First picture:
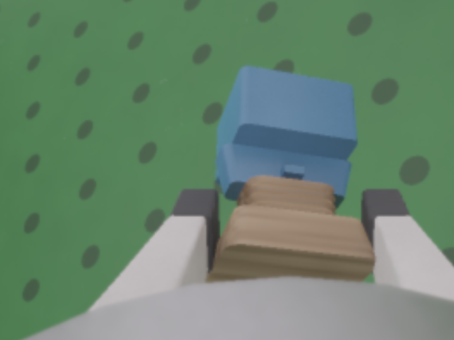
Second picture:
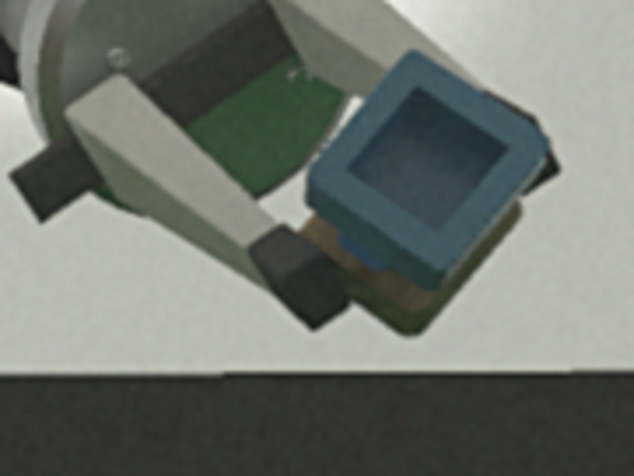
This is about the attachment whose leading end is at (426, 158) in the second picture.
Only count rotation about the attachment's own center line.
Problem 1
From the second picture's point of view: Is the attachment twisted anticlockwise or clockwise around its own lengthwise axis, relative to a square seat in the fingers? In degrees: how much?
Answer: anticlockwise, 17°

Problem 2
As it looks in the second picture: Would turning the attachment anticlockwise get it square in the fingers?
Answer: no

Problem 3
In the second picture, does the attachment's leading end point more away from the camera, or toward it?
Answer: toward
